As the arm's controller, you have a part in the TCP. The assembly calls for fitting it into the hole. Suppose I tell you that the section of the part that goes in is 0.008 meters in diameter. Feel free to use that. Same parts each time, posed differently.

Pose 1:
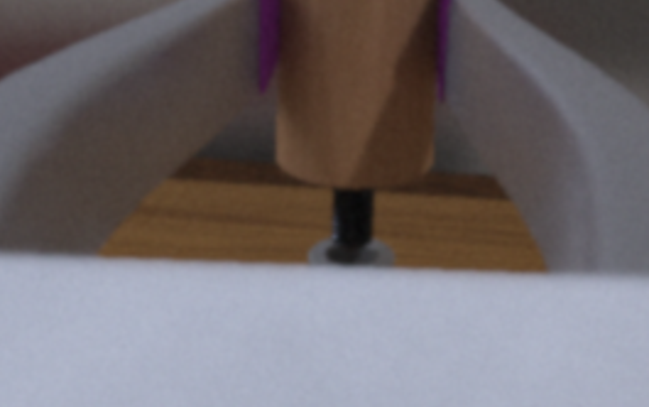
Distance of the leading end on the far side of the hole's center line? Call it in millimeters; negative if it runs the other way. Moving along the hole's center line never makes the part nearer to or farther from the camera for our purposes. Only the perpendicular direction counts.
0.0

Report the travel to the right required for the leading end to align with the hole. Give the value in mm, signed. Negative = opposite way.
0.0

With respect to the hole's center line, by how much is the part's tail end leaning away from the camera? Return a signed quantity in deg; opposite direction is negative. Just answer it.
0
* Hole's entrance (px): [351, 254]

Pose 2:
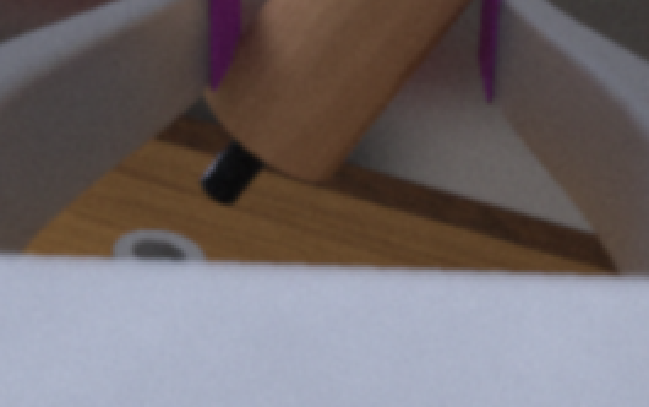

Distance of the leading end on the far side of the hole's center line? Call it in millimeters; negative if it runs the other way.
+8.8

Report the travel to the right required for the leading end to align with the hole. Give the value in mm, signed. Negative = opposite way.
-6.9

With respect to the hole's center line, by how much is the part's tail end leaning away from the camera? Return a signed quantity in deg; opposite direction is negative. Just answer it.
-3
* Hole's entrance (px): [161, 252]

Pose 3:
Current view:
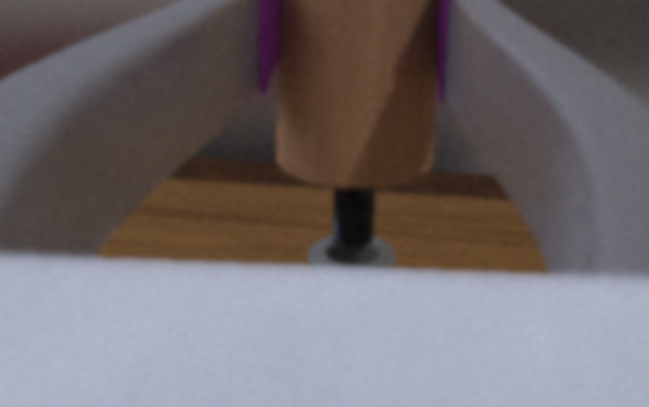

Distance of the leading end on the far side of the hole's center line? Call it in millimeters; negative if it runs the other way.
0.0

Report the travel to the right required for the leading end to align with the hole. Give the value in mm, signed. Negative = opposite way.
0.0

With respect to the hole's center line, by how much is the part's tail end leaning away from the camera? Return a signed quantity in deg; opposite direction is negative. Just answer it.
0
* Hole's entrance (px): [352, 251]

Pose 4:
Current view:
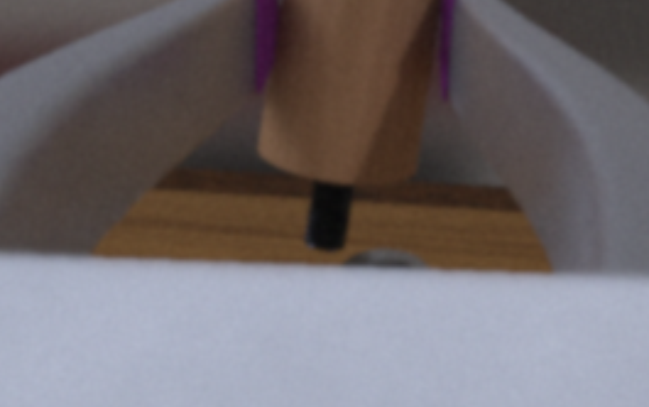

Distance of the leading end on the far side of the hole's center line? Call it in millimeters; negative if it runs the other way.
+2.4

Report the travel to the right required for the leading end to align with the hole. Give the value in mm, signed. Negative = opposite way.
+11.2

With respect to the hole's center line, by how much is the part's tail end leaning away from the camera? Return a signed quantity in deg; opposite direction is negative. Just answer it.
+4
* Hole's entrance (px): [385, 268]

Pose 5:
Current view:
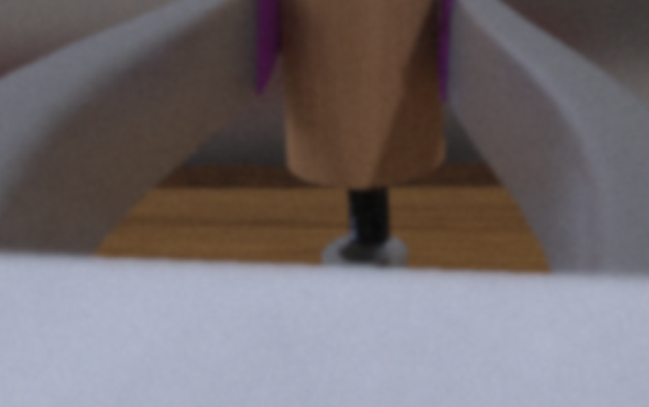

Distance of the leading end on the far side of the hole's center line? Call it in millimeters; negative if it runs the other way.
-3.0

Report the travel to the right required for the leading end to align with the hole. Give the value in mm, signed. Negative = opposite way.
-1.1

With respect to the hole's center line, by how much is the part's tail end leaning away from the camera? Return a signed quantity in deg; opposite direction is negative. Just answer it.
0
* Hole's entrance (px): [364, 250]

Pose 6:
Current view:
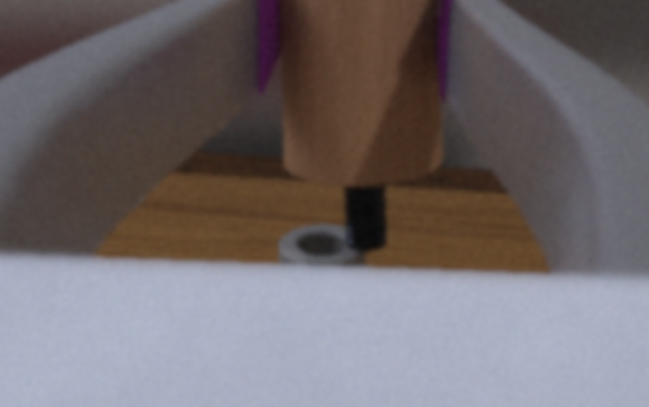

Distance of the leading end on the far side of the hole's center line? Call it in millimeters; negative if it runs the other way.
-1.0

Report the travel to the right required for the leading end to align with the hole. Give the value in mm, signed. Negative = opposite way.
-8.0

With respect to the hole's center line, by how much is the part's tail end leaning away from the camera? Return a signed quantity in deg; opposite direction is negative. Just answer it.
+3
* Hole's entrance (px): [323, 243]

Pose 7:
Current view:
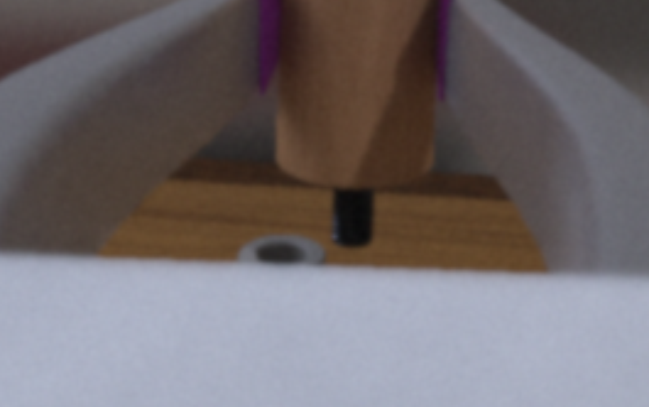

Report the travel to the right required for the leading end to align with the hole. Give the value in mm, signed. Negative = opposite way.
-12.9

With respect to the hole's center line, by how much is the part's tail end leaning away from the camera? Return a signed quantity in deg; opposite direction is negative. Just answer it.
0
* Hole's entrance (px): [282, 253]

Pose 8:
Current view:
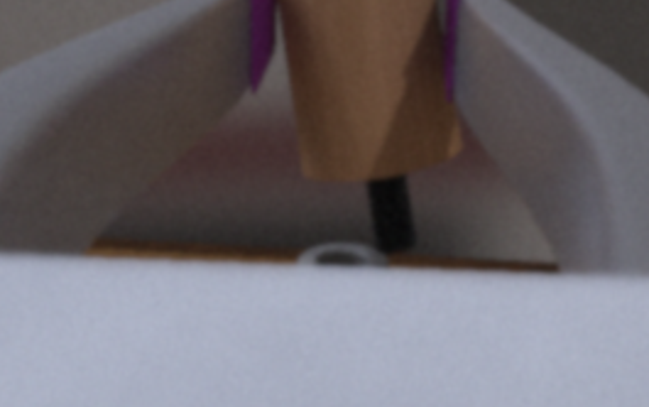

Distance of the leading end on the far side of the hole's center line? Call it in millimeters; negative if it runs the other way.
+3.3

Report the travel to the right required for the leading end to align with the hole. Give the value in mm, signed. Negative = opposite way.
-9.4

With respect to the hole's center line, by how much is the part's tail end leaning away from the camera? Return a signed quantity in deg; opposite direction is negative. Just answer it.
+4
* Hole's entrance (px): [343, 260]
